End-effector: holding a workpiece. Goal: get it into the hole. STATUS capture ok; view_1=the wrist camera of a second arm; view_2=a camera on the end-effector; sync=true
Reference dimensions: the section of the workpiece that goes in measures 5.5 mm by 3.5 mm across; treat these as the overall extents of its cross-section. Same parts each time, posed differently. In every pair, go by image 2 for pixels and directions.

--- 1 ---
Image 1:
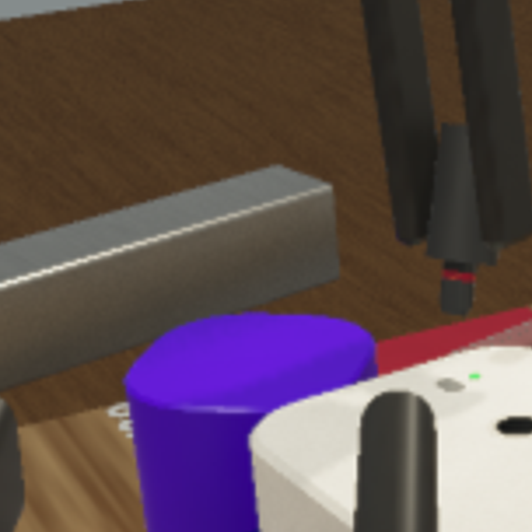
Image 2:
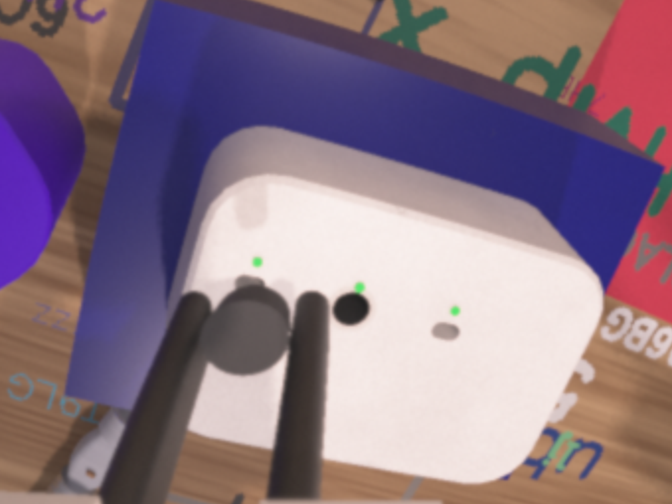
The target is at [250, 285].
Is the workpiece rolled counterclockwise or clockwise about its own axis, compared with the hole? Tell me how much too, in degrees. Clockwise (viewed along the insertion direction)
counterclockwise, 24°
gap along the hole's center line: 12 mm

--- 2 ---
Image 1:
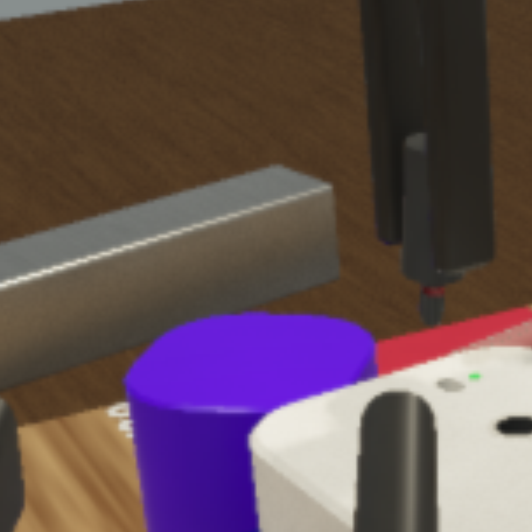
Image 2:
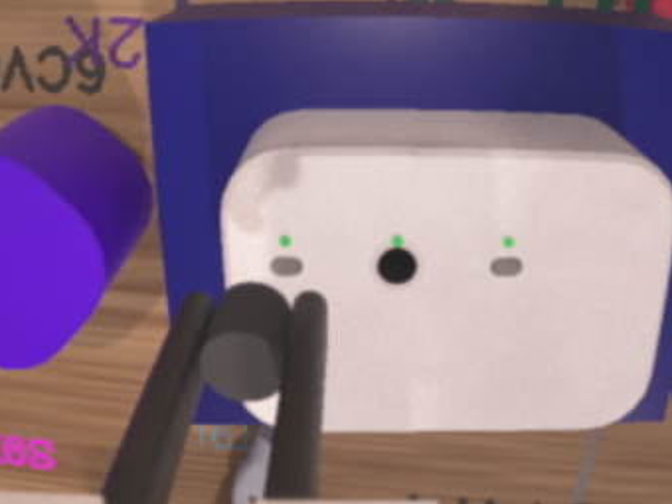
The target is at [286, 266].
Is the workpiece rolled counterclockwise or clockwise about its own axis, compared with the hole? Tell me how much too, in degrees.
clockwise, 21°
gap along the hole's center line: 10 mm

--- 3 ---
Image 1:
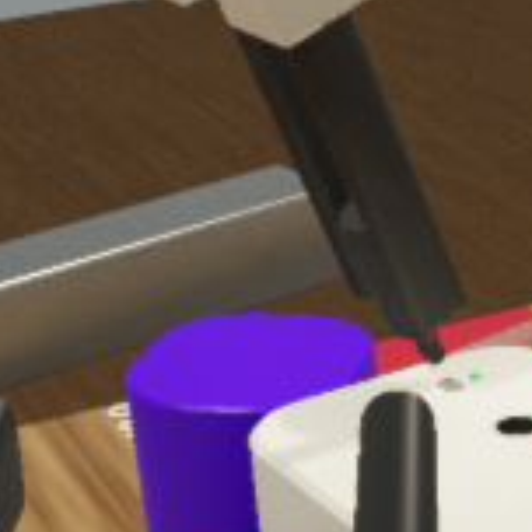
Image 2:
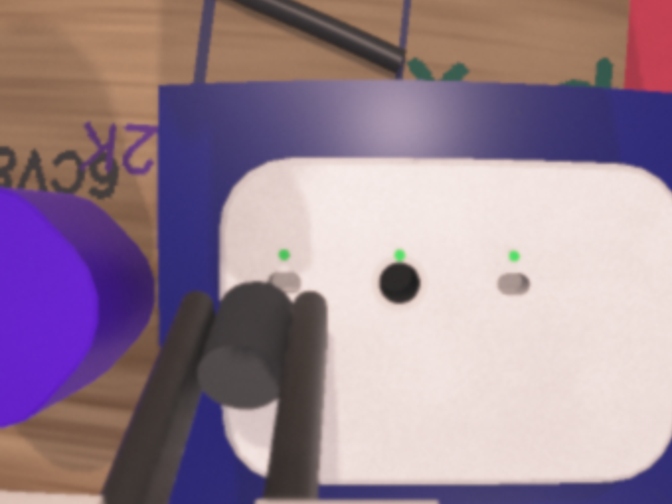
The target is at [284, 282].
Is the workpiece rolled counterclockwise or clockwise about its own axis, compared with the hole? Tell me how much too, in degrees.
clockwise, 8°
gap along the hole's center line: 4 mm

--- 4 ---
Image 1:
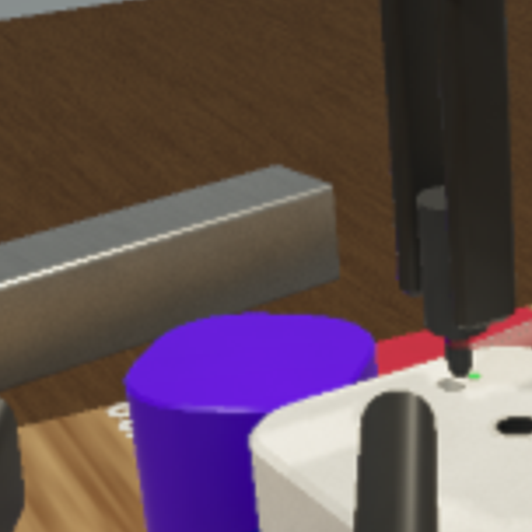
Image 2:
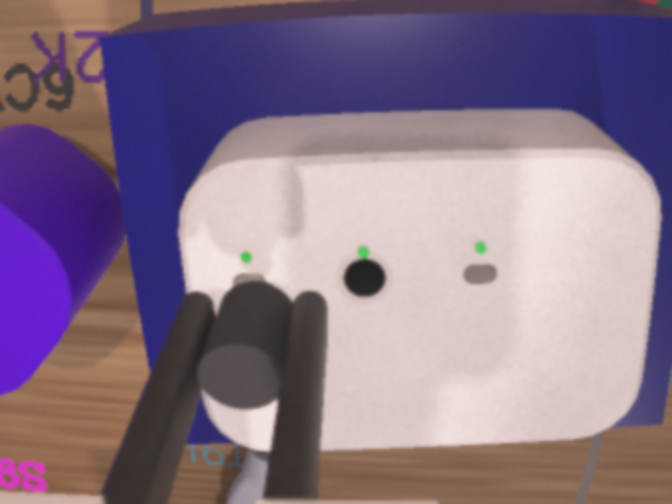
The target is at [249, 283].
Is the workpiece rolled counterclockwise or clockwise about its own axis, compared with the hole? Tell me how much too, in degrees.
clockwise, 13°
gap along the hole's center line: 3 mm

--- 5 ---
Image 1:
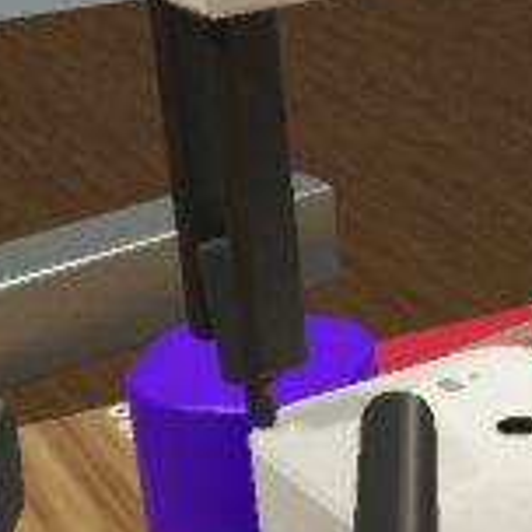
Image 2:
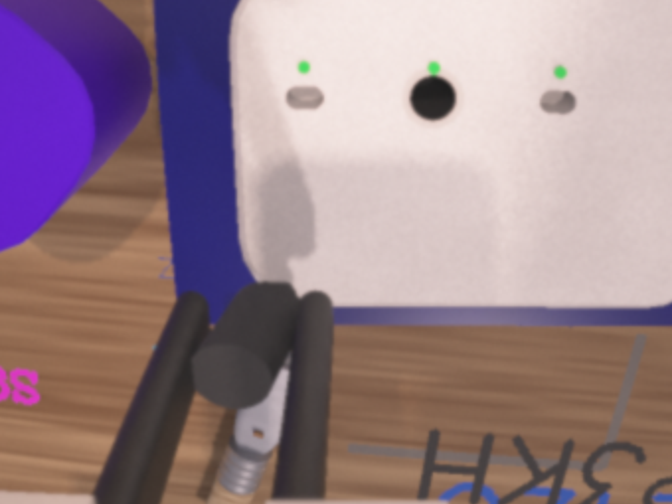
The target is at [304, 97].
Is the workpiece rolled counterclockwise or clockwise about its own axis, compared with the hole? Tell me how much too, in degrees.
0°
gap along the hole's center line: 0 mm
